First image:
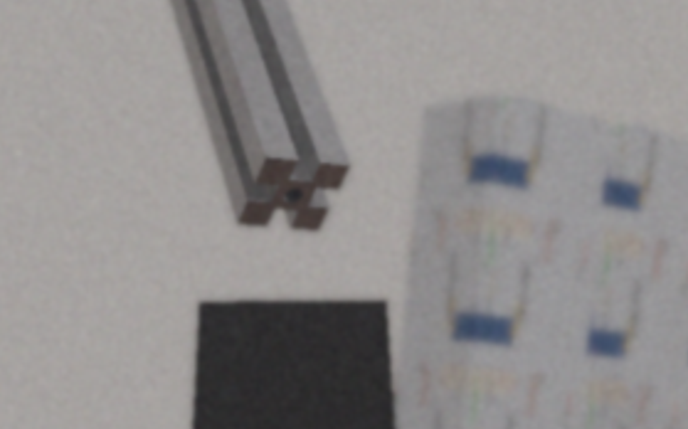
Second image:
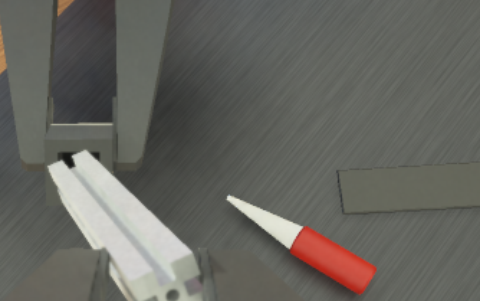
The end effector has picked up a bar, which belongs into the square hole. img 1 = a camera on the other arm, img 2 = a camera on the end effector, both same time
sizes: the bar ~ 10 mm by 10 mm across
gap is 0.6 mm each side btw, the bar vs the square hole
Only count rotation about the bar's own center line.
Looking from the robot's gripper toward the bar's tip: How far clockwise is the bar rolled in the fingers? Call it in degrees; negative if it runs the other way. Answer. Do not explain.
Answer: -20
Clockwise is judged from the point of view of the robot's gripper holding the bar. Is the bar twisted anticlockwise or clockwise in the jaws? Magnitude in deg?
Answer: 20 degrees anticlockwise
